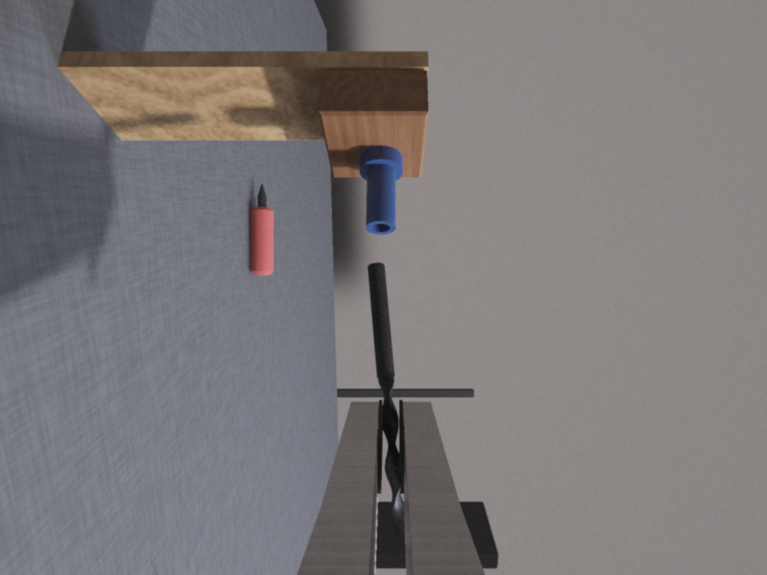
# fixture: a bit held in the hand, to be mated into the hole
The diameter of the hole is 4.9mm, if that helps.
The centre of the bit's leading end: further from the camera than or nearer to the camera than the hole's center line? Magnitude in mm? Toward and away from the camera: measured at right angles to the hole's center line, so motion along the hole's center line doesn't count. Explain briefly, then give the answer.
Leading end at (375, 264), hole at (380, 228)
Gap along the axis ≈ 10.1 mm
Pushed straight in, it lands at (376, 228)
Its miss has a component of 0.1 px further from the camera
Scale that way ≈ 1.74 px/mm
Offset = 0.1 / 1.74 = 0.1 mm
Answer: Further, 0.1 mm
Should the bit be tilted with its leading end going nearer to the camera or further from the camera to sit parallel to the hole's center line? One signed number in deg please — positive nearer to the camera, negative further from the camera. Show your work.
If it were straight, the bit would be seen about 68° from end-on
It's seen about 76° from end-on
Its tail end leans 76 - 68 = 8° further from the camera, so its leading end points nearer to the camera
Answer: -8
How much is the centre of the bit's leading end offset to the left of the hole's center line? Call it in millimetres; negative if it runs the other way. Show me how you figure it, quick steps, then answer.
Leading end at (375, 264), hole at (380, 228)
Gap along the axis ≈ 10.1 mm
Pushed straight in, it lands at (376, 228)
Its miss has a component of 4.5 px to the left
Scale that way ≈ 3.86 px/mm
Offset = 4.5 / 3.86 = 1.2 mm
Answer: +1.2
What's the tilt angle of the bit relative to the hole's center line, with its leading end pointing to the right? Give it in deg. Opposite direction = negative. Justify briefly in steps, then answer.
Leading end at (375, 264)
50 mm back along its center line: (394, 472)
If it were straight, that would be at (373, 478)
The difference has a component of 21.4 px to the right
At about 4.45 px/mm, that's 21.4 / 4.45 = 4.8 mm
Its tail end leans asin(4.8 / 50) = 6° that way, so its leading end points to the left
Answer: -6
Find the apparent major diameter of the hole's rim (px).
19 px
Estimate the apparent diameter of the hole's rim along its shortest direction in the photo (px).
8 px
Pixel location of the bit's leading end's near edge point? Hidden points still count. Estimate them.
(376, 262)
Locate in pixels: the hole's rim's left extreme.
(371, 227)
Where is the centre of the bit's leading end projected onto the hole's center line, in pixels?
(380, 264)
